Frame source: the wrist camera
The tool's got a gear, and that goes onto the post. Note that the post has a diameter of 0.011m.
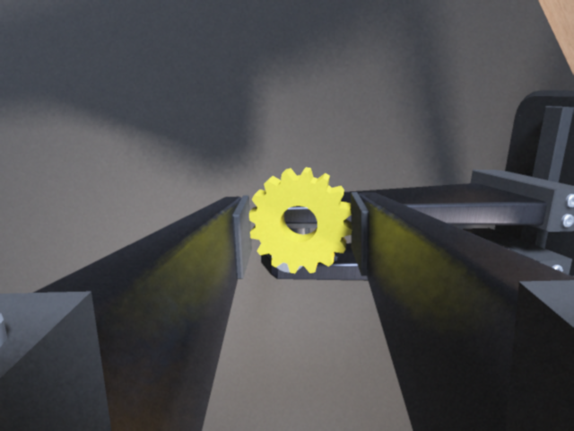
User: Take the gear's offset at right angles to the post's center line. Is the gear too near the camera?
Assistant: Yes
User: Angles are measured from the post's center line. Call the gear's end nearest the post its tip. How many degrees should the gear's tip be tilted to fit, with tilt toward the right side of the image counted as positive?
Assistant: -8°
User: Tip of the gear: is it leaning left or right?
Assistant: Right.
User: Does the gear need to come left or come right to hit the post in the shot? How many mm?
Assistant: Left, 3.9 mm
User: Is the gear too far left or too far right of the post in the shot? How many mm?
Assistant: Right, 3.9 mm
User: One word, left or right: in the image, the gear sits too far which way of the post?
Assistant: right
